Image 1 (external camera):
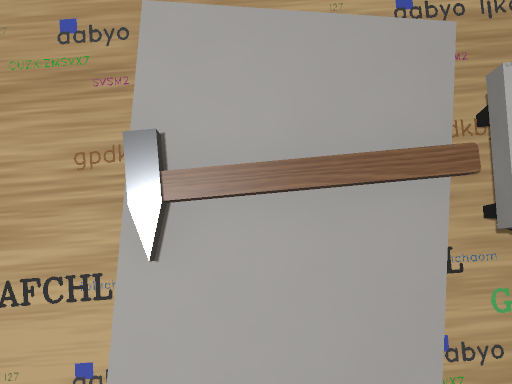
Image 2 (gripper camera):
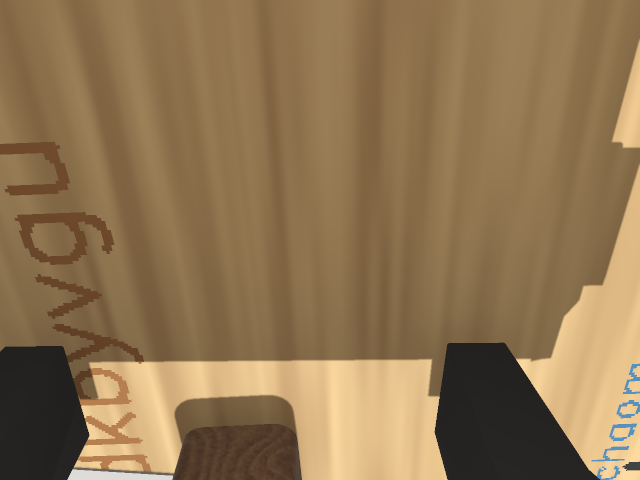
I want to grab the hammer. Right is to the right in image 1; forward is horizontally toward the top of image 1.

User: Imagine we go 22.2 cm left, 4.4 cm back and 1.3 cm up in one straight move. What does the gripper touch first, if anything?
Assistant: The hammer
